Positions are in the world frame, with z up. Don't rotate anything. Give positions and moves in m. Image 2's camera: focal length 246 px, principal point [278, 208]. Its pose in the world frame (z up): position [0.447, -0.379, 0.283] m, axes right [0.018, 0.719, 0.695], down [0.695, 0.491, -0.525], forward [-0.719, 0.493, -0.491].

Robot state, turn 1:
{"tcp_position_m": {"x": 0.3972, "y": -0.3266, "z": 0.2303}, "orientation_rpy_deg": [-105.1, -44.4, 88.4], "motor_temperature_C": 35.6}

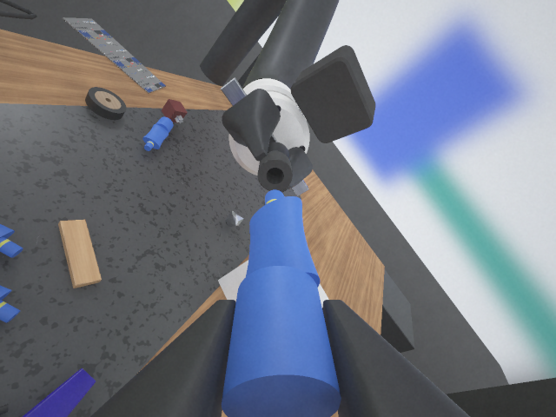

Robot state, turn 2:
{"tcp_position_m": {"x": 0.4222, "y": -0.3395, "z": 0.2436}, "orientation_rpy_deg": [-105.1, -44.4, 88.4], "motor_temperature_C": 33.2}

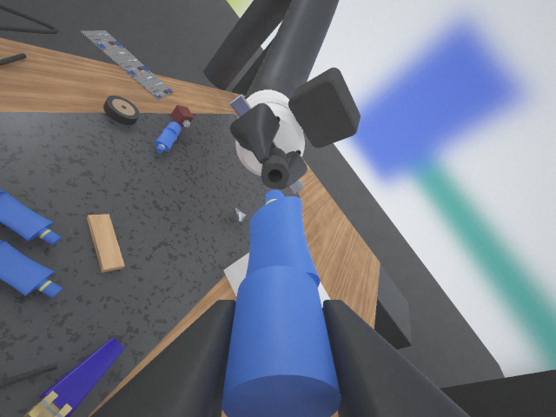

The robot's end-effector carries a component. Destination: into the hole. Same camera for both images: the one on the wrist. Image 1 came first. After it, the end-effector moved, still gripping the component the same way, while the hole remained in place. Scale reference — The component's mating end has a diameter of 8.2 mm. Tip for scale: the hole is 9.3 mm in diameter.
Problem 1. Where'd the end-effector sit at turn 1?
{"x": 0.3972, "y": -0.3266, "z": 0.2303}

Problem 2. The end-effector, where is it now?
{"x": 0.4222, "y": -0.3395, "z": 0.2436}
